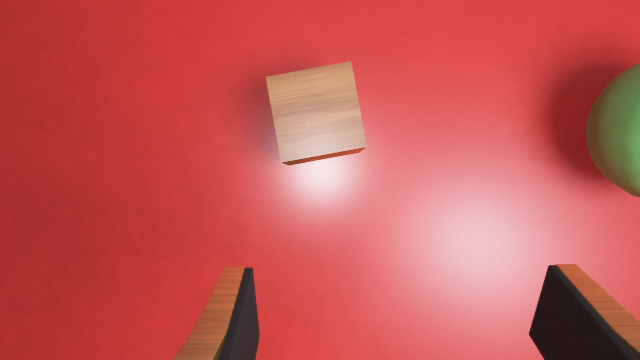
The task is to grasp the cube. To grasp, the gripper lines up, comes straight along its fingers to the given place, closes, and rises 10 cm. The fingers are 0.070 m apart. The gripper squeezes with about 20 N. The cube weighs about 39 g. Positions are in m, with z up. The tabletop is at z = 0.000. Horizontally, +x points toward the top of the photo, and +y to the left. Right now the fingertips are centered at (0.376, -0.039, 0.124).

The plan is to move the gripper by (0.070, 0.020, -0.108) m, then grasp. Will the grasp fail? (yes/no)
no
